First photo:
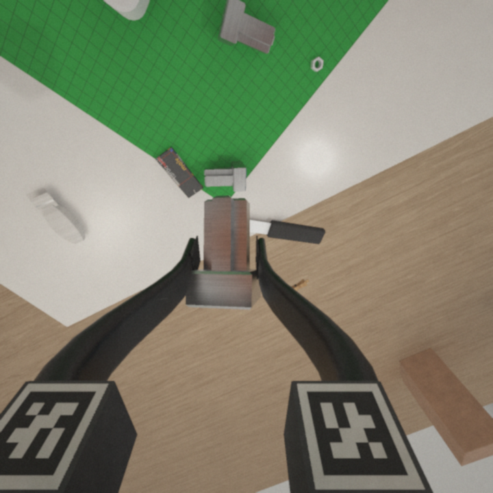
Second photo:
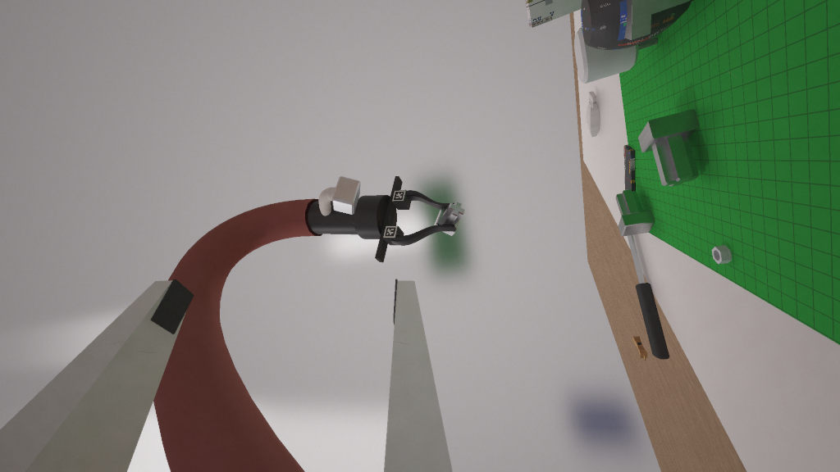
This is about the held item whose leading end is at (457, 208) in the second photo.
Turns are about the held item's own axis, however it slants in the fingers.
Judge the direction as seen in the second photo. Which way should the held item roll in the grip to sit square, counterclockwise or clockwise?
Counterclockwise
